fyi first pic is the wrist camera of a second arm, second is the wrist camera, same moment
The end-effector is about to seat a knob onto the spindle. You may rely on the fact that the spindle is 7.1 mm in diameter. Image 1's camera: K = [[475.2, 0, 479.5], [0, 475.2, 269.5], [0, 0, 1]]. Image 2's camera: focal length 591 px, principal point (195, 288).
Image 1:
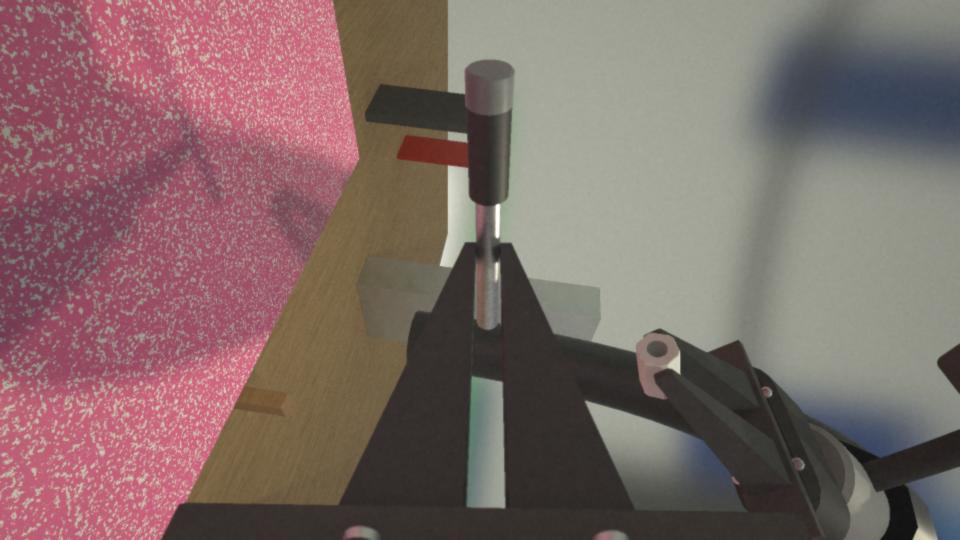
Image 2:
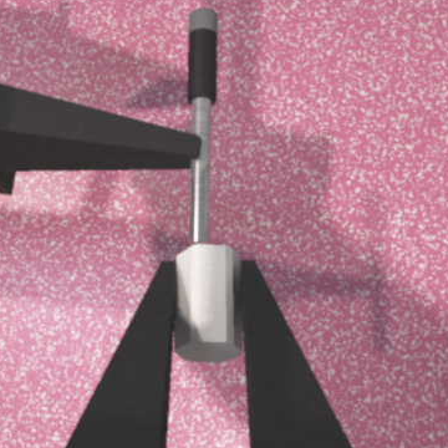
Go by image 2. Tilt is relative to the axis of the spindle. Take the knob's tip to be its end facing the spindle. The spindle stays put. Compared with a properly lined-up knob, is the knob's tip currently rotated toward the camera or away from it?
The tip is rotated 16.7° away from the camera.
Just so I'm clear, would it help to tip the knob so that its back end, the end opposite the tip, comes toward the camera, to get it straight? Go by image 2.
No
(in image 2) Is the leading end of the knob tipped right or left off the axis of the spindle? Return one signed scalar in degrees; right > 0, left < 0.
-0.7
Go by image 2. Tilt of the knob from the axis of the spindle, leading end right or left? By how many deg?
left, 0.7°
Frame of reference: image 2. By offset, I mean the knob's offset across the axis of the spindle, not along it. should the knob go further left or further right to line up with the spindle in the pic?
further left
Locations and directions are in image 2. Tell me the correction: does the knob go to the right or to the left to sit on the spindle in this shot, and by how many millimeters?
To the left, 3 millimeters
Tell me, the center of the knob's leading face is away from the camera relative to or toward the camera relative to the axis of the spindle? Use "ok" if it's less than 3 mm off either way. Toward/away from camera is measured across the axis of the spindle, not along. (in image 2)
toward
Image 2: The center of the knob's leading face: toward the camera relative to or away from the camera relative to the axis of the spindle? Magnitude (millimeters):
toward, 62 mm
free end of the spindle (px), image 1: (487, 321)
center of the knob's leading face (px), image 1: (657, 348)
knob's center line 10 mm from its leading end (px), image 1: (658, 363)
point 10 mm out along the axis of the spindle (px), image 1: (487, 339)
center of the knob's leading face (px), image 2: (208, 258)
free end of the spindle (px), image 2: (198, 243)
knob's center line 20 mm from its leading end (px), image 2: (208, 337)
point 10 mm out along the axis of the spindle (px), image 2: (198, 271)
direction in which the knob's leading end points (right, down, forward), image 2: [0.01, -0.91, 0.42]
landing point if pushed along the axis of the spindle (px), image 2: (209, 186)
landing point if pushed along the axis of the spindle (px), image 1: (670, 318)
